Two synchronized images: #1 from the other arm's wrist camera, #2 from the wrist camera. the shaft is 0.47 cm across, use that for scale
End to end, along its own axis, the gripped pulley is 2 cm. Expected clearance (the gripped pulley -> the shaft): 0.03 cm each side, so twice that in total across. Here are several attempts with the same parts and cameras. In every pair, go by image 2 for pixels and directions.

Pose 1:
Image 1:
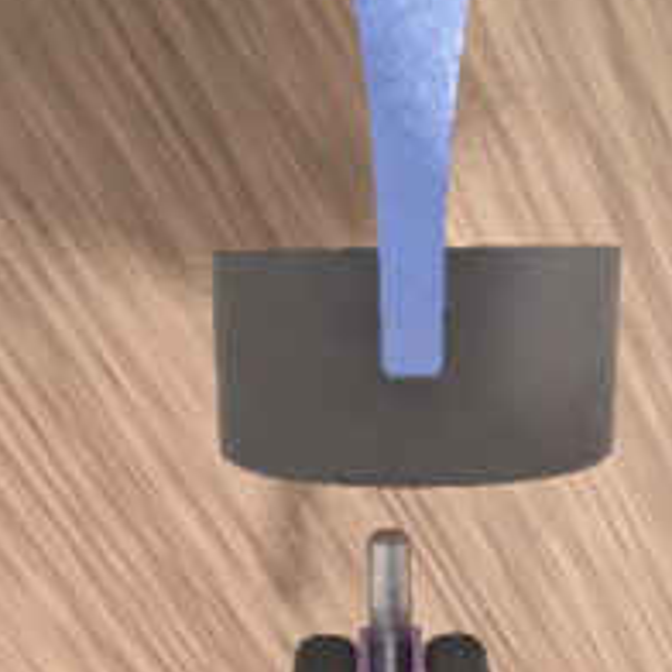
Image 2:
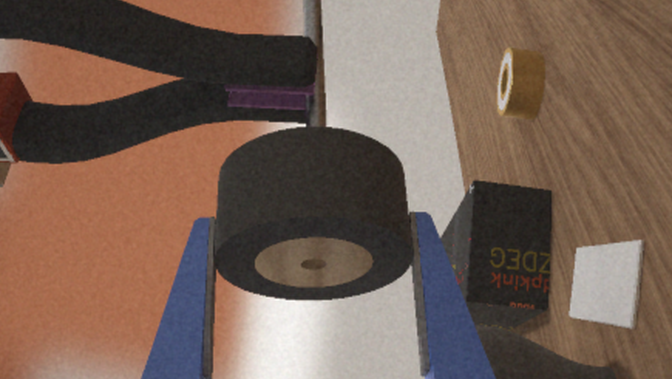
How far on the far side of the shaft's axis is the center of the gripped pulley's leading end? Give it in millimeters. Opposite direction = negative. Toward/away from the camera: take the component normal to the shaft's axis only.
3
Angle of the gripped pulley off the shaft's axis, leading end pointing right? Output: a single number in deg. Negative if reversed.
0
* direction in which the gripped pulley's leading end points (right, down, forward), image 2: [-0.02, -0.89, 0.45]

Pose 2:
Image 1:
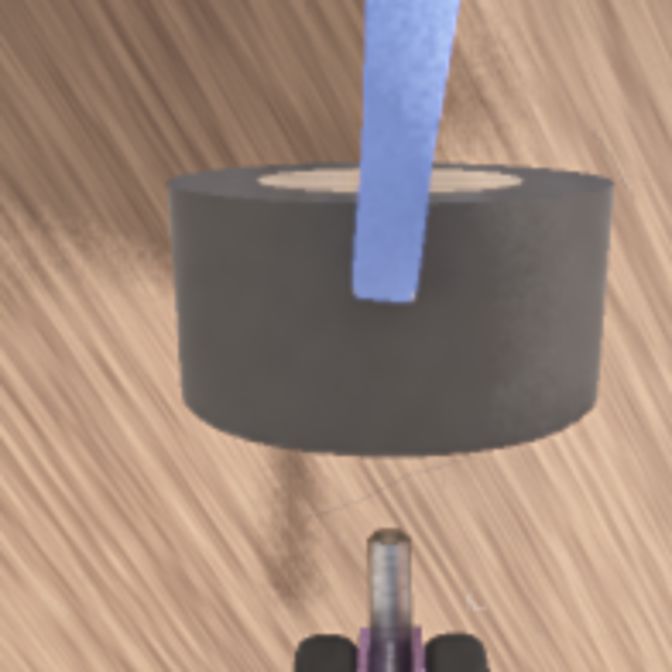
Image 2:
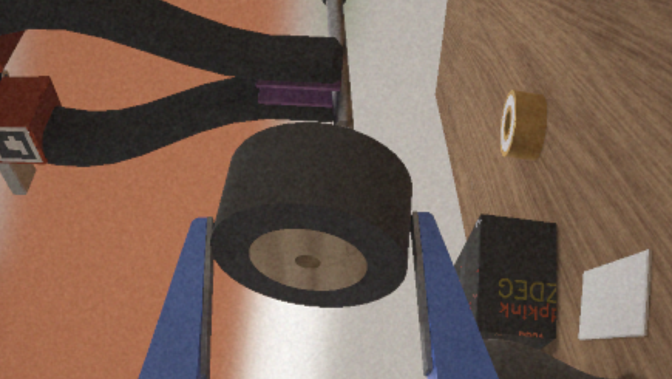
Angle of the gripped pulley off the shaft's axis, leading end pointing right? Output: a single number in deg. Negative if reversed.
9
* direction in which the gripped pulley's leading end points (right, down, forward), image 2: [0.14, -0.84, 0.53]

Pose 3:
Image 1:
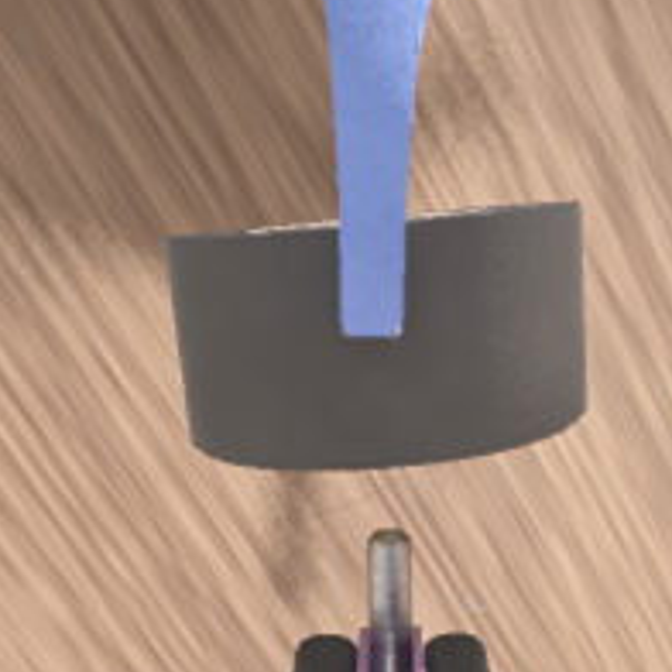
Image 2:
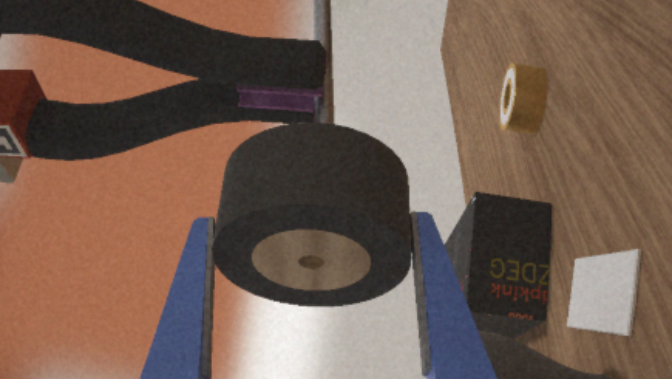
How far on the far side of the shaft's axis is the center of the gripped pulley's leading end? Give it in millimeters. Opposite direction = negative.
0
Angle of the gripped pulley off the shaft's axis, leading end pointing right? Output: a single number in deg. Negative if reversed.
3
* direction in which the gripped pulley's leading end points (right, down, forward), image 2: [0.06, -0.84, 0.53]

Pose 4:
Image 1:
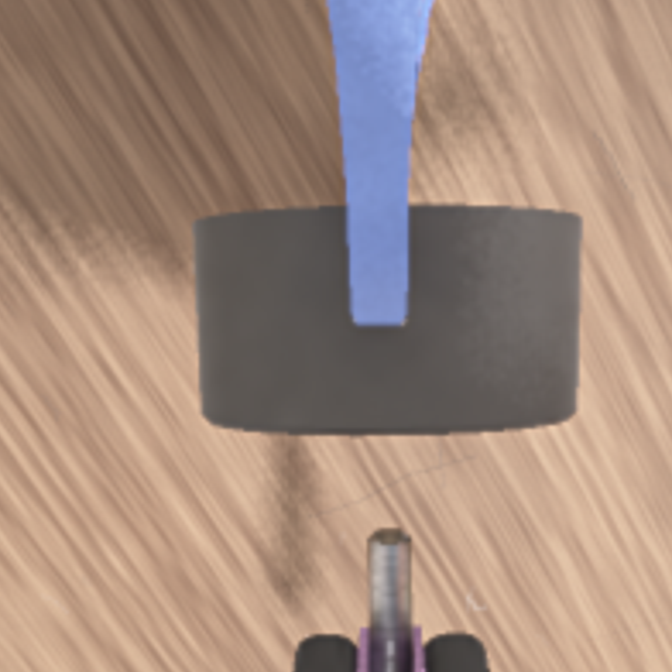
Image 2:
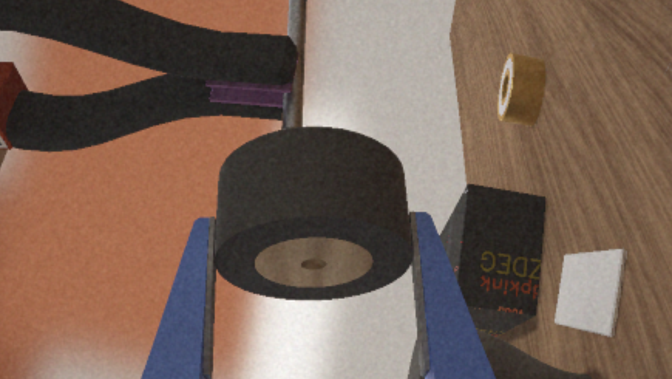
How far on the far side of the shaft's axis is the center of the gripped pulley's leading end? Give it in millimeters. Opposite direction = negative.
0
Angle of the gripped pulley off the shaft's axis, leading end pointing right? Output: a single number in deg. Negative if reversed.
-2
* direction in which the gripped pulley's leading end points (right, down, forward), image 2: [-0.02, -0.89, 0.45]

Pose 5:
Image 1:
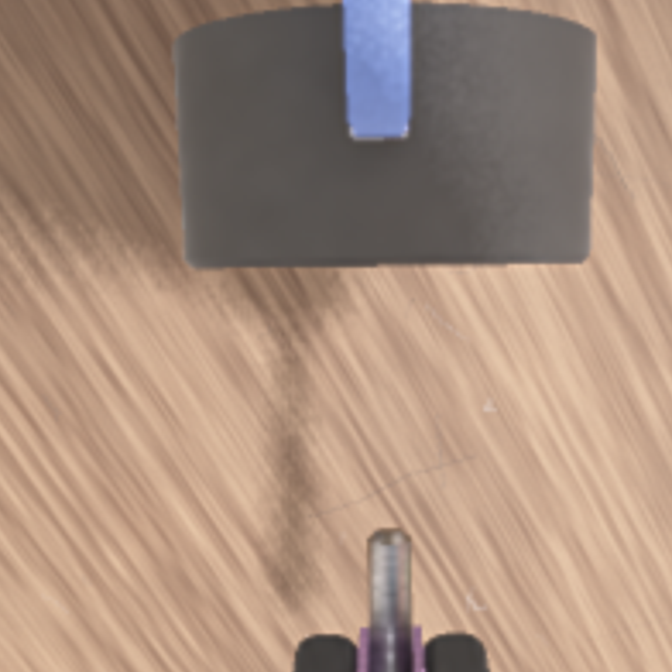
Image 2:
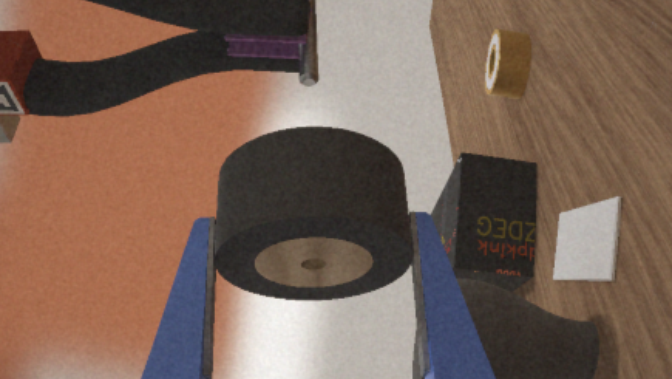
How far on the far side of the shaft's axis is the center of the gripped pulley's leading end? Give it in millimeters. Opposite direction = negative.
0
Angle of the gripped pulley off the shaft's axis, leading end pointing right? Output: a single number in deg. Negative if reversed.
0
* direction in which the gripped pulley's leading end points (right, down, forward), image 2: [-0.02, -0.89, 0.45]

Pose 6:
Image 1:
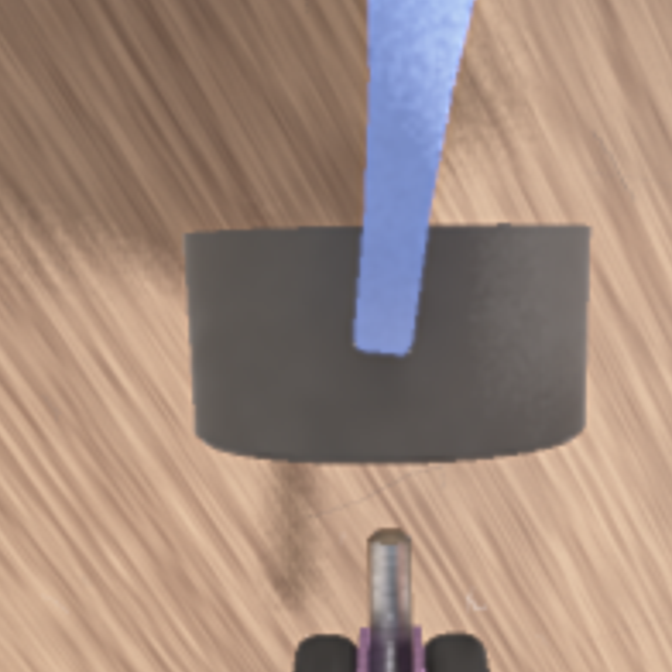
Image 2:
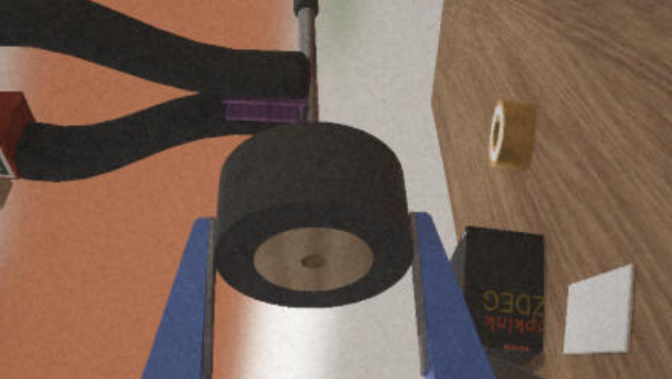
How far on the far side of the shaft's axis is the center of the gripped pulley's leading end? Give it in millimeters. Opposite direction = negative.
0
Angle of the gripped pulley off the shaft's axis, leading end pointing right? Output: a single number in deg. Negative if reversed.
0
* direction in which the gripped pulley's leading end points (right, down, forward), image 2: [-0.02, -0.83, 0.56]
